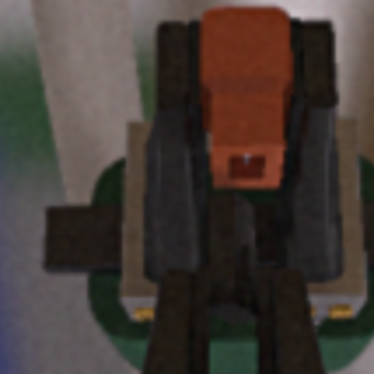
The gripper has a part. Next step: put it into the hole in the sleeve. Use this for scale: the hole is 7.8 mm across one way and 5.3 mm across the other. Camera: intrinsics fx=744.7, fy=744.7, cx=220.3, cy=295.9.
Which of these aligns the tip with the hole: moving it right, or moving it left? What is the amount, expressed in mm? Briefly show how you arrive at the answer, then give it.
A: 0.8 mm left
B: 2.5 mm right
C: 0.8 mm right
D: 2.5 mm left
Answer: Tip at (231, 200), hole at (246, 167)
Gap along the axis ≈ 2.4 mm
Pushed straight in, it lands at (231, 186)
Its miss has a component of 16.2 px left
Scale that way ≈ 6.6 px/mm
Offset = 16.2 / 6.6 = 2.5 mm
Final answer: B

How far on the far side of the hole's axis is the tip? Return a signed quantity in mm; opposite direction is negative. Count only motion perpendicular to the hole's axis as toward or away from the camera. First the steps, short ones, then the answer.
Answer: Tip at (231, 200), hole at (246, 167)
Gap along the axis ≈ 2.4 mm
Pushed straight in, it lands at (231, 186)
Its miss has a component of 18.1 px farther from the camera
Scale that way ≈ 3.05 px/mm
Offset = 18.1 / 3.05 = 5.9 mm
Final answer: 5.9

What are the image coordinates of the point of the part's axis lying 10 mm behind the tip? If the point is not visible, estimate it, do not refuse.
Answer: (231, 259)

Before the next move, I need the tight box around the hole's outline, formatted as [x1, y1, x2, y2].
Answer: [228, 154, 265, 180]

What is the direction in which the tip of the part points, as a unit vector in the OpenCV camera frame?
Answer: [0.00, -0.93, 0.36]

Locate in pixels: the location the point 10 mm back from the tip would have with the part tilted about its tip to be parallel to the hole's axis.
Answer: (231, 261)
